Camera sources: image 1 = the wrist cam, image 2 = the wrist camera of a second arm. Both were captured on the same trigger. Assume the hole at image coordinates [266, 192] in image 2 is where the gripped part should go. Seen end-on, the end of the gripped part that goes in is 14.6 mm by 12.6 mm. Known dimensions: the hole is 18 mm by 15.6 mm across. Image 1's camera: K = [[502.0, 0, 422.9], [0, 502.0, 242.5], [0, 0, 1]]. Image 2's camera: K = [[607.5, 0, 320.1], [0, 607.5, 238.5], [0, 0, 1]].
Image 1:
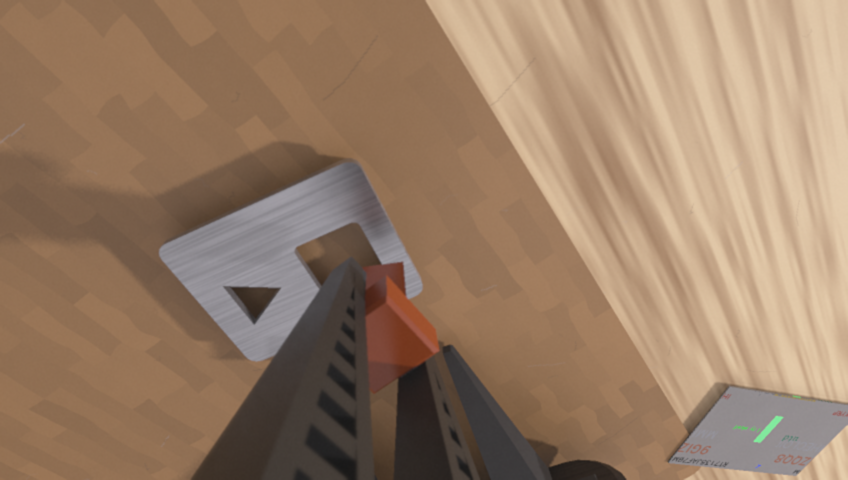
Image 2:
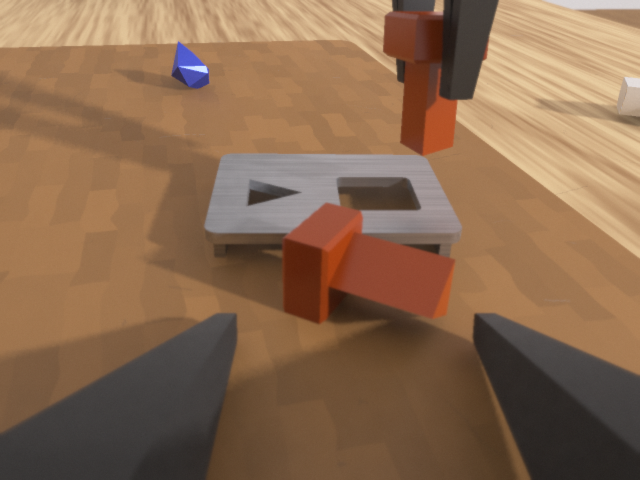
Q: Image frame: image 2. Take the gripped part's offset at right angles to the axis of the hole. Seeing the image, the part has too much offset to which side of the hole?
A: The right
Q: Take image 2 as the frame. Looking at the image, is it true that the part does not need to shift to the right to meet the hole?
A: Yes
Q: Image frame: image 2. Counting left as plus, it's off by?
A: -43.3 mm
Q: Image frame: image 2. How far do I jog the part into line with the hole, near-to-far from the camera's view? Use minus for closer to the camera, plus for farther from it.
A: -2.4 mm
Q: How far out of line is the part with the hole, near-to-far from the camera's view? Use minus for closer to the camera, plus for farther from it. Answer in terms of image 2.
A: +2.4 mm
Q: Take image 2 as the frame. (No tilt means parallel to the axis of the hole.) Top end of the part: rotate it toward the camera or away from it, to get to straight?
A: Toward
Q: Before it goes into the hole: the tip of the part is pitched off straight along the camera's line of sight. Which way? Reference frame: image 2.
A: Toward the lens
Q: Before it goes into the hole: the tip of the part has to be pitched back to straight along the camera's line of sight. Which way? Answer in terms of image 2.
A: Away from the lens
